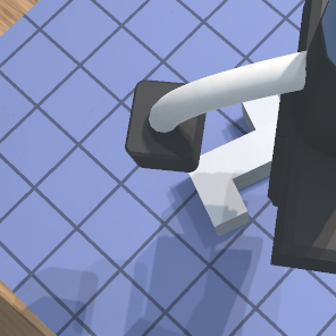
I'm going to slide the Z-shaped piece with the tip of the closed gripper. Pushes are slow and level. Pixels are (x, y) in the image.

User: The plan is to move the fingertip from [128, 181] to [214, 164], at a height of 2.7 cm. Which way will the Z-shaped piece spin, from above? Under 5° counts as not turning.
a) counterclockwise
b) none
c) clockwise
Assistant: b
